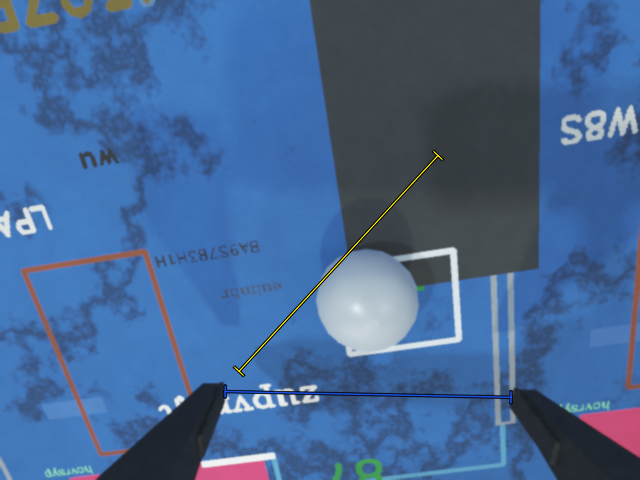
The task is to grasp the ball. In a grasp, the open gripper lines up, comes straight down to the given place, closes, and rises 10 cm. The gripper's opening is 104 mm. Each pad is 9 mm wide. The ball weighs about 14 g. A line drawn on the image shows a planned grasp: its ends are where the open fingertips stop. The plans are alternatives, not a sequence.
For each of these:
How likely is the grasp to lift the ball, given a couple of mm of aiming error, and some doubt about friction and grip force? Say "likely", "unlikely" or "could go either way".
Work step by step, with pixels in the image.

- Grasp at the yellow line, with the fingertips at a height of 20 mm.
Open fingertips: (239, 371) and (437, 155)
Way in: clear.
The fingers overlap it by 10 mm from their tips.
They meet a corner or a slope.
That's too steep for friction to hold.
Answer: unlikely

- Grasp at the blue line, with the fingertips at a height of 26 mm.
Open fingertips: (225, 391) and (511, 397)
Way in: clear.
Between the pads: nothing. They close 14 mm to the side of it.
Answer: unlikely
